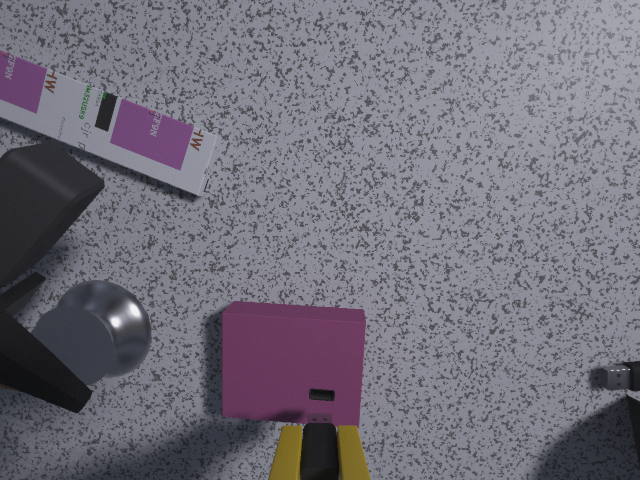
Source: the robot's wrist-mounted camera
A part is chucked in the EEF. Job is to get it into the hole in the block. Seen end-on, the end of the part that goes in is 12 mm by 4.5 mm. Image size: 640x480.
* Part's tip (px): (319, 417)
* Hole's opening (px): (321, 394)
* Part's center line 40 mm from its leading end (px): (319, 474)
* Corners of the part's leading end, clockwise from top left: (307, 412), (331, 413), (331, 422), (307, 421)
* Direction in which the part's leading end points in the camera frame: [0.00, -0.03, 1.00]
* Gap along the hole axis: 17.2 mm
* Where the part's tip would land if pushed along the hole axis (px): (321, 396)

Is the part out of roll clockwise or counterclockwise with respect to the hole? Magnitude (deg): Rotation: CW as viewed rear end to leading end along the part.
Counterclockwise, 2°

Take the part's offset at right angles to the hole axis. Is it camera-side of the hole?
No.

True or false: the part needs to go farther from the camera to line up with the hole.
False

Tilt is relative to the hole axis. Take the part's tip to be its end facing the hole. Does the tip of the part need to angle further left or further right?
Further right

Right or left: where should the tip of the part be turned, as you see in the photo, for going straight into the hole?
right

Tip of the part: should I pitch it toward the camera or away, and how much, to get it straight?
Toward, 7°

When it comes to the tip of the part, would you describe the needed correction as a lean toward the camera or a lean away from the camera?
Toward
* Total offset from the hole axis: 1.2 mm
